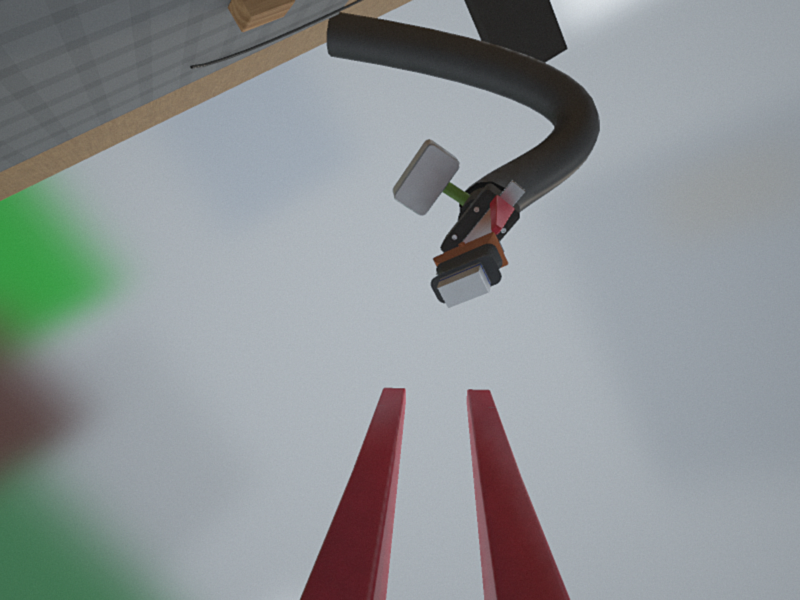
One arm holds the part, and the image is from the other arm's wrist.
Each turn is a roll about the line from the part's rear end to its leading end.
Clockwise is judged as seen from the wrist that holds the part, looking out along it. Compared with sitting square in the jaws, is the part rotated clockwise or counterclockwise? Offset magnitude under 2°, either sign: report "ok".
counterclockwise
